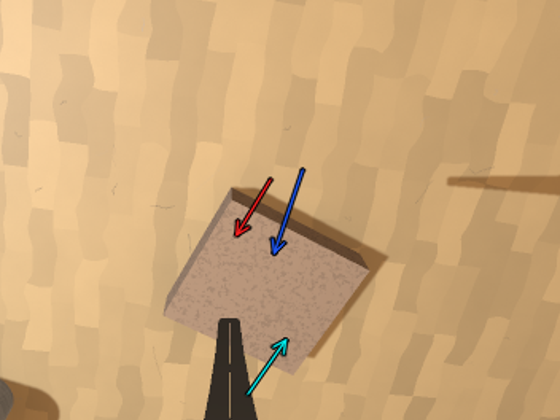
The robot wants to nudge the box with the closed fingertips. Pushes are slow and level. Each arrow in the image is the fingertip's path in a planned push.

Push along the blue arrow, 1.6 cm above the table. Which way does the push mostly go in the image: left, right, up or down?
down

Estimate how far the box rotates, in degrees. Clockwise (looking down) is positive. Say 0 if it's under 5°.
0
